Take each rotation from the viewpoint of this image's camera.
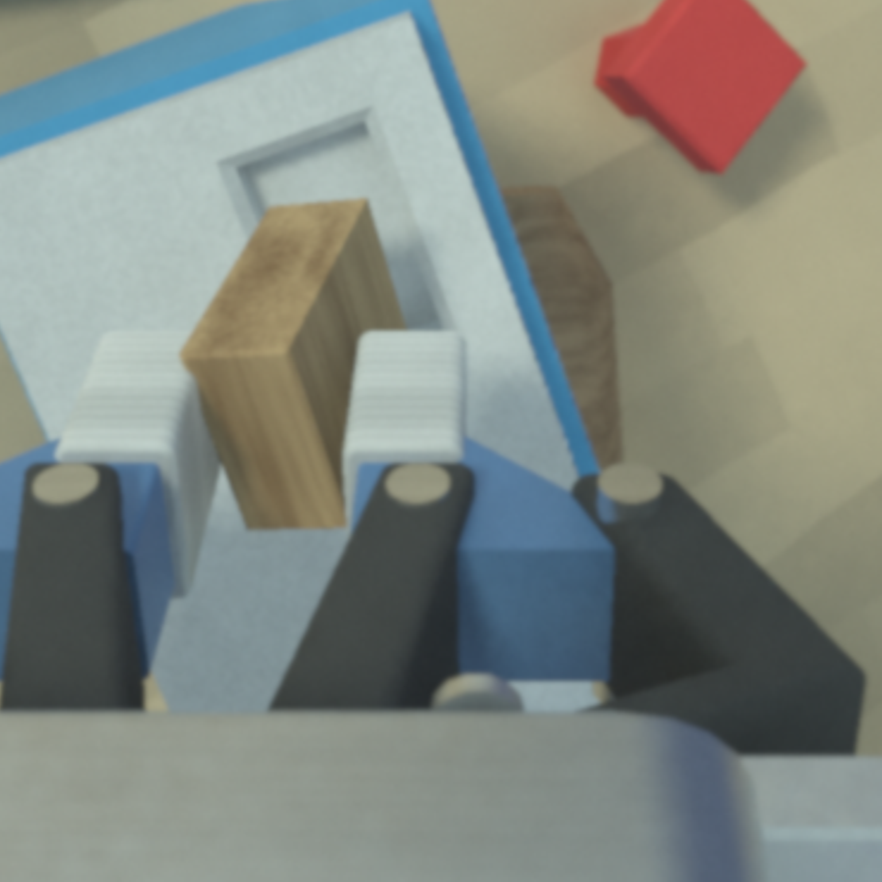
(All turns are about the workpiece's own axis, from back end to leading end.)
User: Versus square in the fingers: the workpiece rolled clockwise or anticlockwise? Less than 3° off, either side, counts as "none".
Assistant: anticlockwise
